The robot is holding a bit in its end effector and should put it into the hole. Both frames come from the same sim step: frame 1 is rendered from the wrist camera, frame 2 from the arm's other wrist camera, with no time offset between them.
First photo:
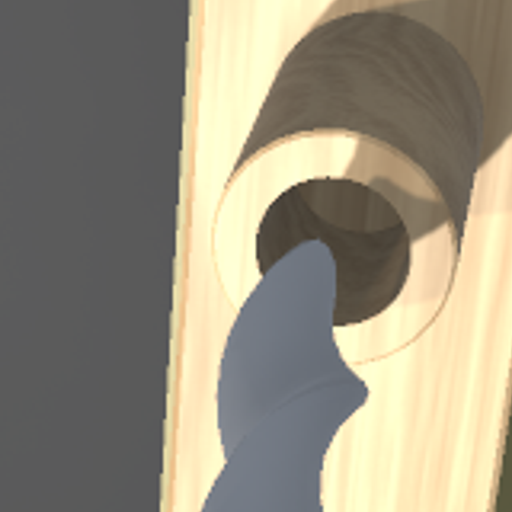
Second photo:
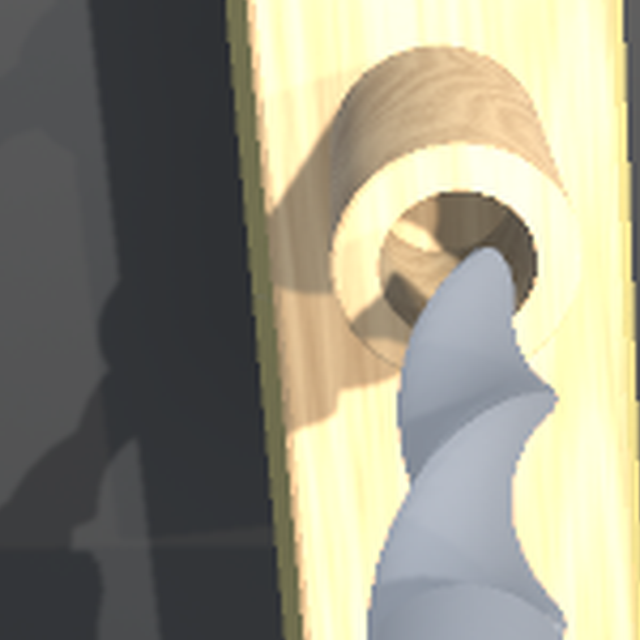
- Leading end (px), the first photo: [302, 304]
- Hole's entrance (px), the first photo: [333, 253]
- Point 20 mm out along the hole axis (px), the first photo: [301, 352]
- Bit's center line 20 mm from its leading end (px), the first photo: [291, 413]
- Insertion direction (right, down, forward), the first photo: [0.12, -0.57, 0.82]
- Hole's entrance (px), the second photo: [458, 266]
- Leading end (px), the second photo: [482, 314]
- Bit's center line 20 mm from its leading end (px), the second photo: [476, 432]
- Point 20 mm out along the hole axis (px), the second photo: [475, 362]
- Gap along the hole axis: 11 mm
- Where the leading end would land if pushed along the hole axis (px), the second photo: [472, 264]
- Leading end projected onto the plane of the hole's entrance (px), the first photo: [319, 252]
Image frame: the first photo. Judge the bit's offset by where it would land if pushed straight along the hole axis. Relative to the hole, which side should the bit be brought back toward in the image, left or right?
Right
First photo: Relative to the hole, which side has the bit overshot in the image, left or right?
Left
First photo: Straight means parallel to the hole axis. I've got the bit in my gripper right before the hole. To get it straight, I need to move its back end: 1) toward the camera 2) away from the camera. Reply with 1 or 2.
2
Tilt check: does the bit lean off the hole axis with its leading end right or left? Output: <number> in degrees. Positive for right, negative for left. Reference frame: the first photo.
-5
